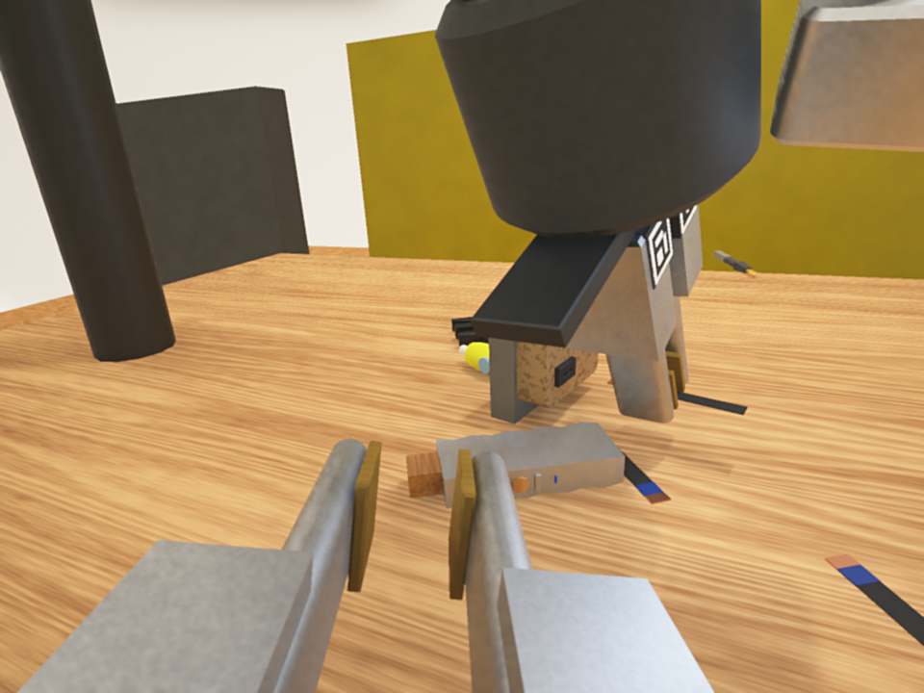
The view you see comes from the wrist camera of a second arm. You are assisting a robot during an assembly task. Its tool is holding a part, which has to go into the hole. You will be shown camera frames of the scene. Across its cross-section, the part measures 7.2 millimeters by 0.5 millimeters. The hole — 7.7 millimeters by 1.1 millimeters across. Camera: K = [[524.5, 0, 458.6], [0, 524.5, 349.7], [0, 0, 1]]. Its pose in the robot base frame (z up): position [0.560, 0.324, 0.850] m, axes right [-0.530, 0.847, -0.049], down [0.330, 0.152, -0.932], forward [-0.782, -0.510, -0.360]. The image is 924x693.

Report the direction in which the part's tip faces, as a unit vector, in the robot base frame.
[-0.10, -0.99, 0.00]

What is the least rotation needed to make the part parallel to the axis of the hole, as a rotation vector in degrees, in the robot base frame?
[0, 0, 0]

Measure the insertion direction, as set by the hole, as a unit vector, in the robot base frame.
[-0.10, -1.00, 0.00]

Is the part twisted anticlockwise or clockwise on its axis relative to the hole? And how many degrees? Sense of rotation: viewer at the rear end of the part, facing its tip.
clockwise, 1 deg

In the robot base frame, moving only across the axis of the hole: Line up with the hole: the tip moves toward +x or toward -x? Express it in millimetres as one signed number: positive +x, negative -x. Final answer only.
1.4

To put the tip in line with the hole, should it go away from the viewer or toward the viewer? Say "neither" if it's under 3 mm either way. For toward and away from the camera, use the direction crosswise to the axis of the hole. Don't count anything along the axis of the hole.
neither

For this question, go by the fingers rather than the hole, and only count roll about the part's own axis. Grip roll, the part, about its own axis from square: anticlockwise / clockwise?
clockwise

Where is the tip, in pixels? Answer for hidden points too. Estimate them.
x=610, y=380

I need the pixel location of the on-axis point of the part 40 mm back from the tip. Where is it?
x=719, y=404

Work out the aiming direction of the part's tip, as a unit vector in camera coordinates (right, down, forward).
[-0.79, -0.19, 0.58]

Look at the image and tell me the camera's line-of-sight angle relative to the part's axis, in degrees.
71 deg

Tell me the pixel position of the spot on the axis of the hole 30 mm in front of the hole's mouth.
x=639, y=388

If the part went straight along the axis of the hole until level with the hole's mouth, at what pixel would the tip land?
x=569, y=370

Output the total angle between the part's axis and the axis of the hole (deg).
0 deg
